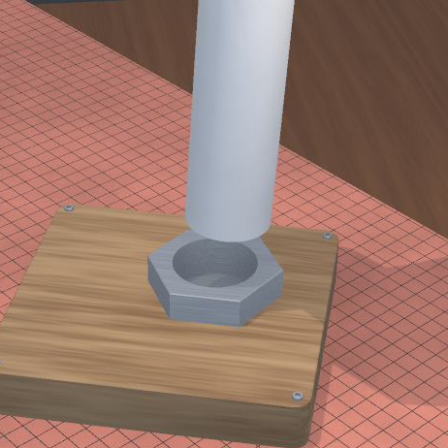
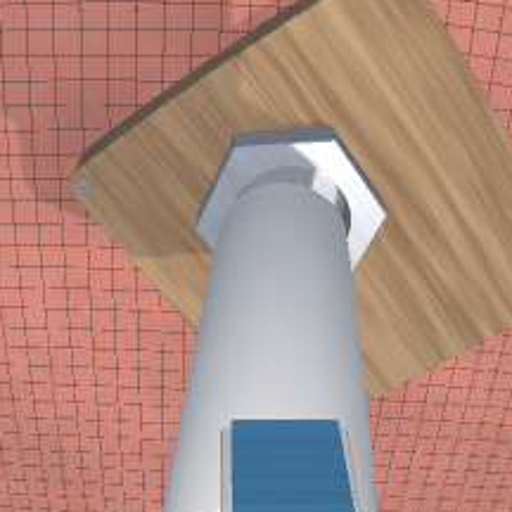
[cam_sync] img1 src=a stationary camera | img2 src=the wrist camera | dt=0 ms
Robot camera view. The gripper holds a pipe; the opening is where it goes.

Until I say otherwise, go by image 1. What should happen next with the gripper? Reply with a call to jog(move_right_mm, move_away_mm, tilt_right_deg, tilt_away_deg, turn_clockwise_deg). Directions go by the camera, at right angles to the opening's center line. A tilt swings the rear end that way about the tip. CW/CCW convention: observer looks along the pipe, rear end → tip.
jog(-5.1, 0.5, -3, 0, 0)
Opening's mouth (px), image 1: (215, 262)
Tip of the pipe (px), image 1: (228, 217)
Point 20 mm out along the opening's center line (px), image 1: (215, 223)
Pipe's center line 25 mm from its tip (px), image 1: (232, 166)
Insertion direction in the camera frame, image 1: [-0.05, 0.82, 0.57]
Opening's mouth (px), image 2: (291, 221)
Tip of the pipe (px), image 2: (282, 242)
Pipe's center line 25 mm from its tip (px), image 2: (281, 282)
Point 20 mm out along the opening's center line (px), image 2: (293, 250)
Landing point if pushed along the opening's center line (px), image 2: (280, 209)
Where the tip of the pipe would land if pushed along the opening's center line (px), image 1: (227, 263)
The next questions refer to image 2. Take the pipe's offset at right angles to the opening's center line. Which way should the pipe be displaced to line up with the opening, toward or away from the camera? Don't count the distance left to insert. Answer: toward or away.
away
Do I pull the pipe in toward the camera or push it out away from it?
Push it out away from the camera, 4 mm.
